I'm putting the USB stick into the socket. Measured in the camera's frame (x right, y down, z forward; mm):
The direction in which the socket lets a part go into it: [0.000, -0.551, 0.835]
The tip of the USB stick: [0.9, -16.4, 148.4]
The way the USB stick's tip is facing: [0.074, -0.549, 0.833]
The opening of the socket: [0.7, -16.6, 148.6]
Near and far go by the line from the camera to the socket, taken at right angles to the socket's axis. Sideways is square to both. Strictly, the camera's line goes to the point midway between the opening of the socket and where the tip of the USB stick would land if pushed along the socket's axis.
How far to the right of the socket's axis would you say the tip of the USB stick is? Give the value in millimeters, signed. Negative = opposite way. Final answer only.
0.2

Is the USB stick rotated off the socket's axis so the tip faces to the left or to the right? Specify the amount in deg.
right, 4°

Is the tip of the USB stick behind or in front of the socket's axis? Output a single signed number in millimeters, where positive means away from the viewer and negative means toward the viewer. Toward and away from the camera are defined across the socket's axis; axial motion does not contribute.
0.0
